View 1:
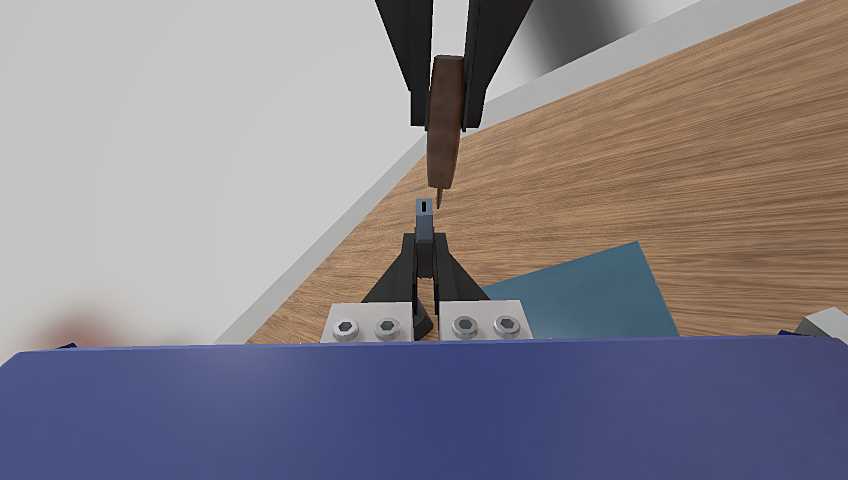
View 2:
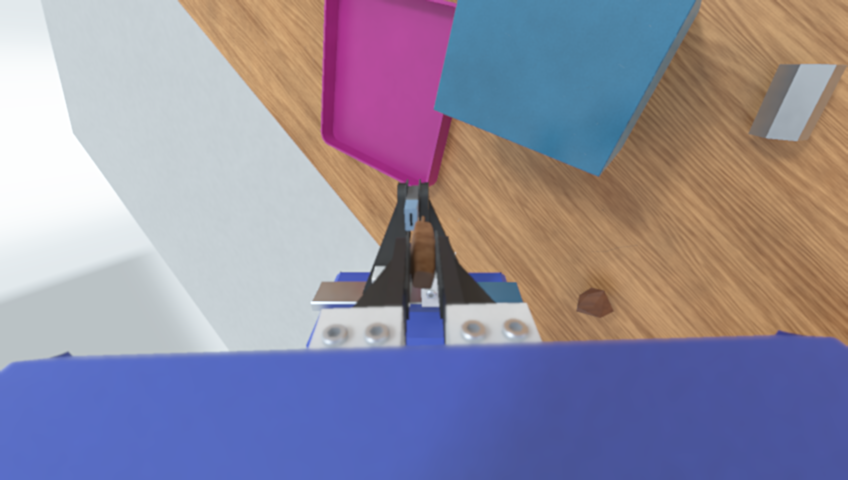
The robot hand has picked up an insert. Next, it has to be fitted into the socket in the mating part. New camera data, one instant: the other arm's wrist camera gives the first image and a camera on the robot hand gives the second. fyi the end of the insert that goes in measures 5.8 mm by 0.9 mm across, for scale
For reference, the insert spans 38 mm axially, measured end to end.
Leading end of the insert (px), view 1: (438, 205)
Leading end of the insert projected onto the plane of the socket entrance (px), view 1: (438, 206)
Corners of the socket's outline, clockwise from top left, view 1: (422, 201), (425, 201), (426, 211), (422, 211)
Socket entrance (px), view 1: (424, 206)
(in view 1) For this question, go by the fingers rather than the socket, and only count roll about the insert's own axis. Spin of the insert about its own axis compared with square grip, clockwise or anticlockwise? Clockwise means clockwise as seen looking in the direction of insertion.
Clockwise
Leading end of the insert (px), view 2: (421, 220)
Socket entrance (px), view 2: (411, 219)
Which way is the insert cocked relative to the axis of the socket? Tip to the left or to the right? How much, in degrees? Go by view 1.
3° left
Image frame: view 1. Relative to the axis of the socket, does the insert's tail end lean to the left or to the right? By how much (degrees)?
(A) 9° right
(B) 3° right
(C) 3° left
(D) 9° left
B
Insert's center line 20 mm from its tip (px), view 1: (443, 136)
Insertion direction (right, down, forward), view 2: [0.03, -0.53, 0.85]
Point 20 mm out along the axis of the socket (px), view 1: (422, 137)
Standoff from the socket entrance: 0.2 mm
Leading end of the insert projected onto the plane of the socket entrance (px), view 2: (421, 219)
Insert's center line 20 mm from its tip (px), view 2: (422, 247)
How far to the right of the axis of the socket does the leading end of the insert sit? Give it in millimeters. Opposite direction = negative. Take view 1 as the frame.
4.3
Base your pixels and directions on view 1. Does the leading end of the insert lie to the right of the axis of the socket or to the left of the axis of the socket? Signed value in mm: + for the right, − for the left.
4.3
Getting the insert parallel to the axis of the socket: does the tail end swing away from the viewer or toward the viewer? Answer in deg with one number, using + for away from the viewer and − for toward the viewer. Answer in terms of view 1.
0
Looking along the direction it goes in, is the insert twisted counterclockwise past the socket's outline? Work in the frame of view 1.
No.
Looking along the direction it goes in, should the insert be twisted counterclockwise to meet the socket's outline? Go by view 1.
Yes.
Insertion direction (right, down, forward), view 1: [0.02, 0.82, 0.57]
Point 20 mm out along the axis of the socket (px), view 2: (407, 247)
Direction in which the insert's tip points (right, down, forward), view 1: [-0.04, 0.82, 0.57]
